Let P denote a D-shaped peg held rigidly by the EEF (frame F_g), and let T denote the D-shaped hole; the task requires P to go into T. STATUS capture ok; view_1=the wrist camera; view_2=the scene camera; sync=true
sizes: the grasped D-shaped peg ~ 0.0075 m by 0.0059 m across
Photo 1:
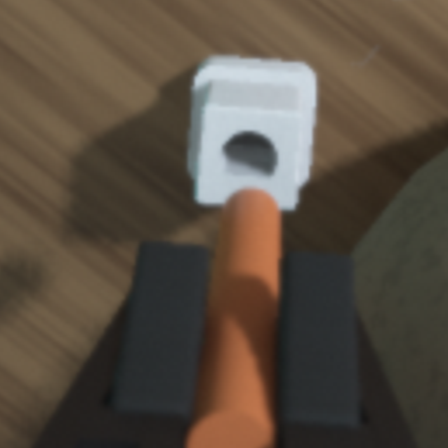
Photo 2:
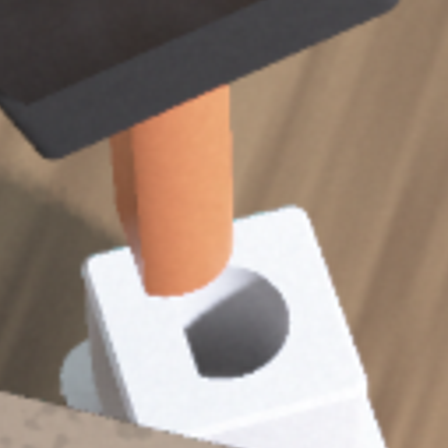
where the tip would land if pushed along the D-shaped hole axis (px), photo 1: (253, 182)
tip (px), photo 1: (250, 215)
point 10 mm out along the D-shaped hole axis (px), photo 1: (245, 186)
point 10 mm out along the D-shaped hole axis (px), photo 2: (218, 229)
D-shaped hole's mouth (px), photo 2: (222, 321)
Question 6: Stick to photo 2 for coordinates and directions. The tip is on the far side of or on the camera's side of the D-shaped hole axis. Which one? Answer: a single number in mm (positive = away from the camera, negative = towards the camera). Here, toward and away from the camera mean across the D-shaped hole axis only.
-1.6
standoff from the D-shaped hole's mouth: 11.6 mm
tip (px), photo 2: (167, 240)
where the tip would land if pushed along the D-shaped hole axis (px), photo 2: (174, 347)
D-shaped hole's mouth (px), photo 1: (248, 159)
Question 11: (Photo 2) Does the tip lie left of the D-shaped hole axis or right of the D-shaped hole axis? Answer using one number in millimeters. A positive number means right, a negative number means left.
-2.9
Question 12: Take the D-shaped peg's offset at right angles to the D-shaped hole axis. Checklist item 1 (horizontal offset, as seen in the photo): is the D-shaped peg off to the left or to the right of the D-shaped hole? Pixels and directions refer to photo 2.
Left
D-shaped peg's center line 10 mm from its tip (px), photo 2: (160, 139)
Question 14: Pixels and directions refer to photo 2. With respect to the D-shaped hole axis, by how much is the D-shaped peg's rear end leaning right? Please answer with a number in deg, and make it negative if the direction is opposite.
0
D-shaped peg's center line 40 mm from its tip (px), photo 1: (236, 380)
